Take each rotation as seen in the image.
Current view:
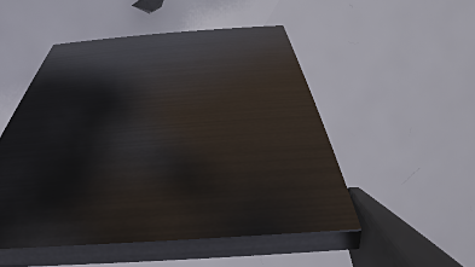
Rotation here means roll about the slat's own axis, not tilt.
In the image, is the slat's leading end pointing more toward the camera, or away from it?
Away
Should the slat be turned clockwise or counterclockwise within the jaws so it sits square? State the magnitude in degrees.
6.3° clockwise
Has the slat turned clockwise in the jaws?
No
